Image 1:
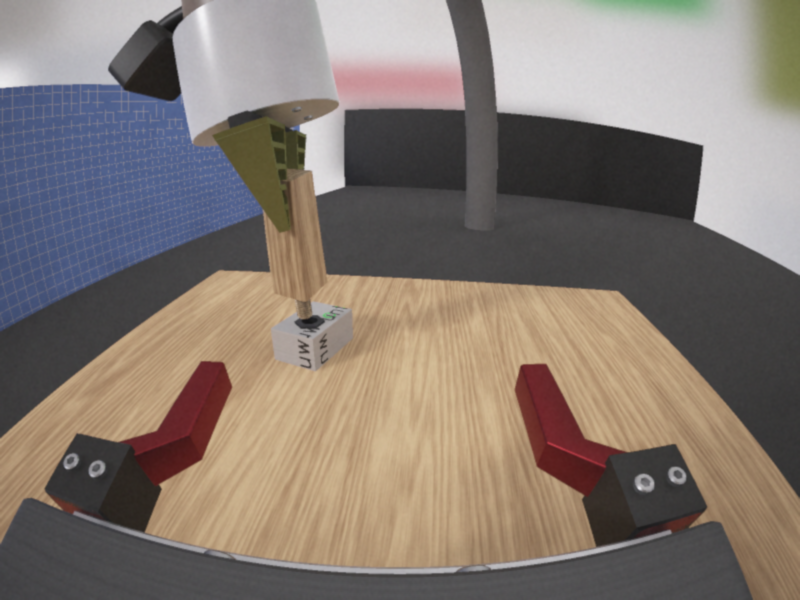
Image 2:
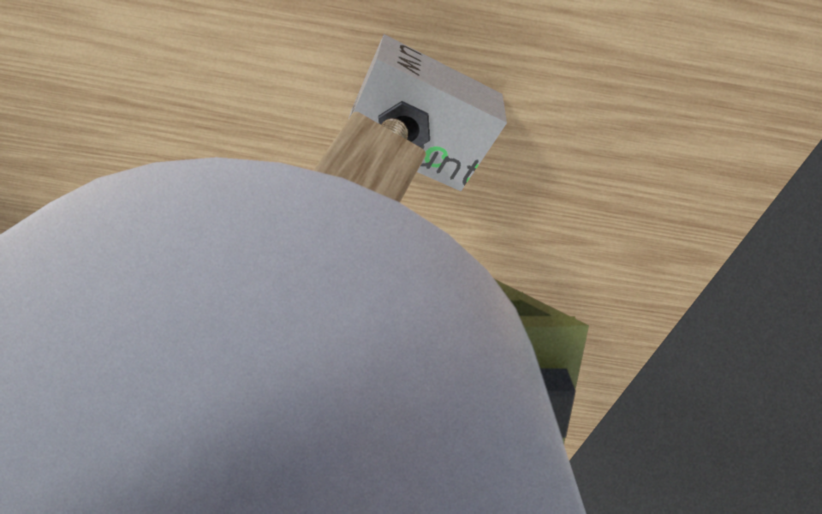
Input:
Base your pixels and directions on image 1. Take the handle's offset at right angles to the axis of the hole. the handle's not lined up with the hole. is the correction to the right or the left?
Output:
to the right
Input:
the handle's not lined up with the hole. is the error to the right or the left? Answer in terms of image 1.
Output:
to the left
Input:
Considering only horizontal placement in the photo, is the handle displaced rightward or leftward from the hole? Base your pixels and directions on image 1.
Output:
It's displaced leftward.
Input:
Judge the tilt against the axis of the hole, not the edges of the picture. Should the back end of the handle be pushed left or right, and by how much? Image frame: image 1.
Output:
Right, 4°
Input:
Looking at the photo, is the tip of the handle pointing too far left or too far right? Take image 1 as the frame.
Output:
It's pointing too far right.
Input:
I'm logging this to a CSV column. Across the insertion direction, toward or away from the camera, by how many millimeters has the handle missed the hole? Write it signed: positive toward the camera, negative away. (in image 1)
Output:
3
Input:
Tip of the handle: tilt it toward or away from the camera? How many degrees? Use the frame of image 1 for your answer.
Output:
Toward, 11°
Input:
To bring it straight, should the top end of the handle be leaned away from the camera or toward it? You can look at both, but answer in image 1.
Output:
Lean it 11 degrees away from the camera.
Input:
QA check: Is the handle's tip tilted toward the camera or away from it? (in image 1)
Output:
The tip is tilted 11° away from the camera.
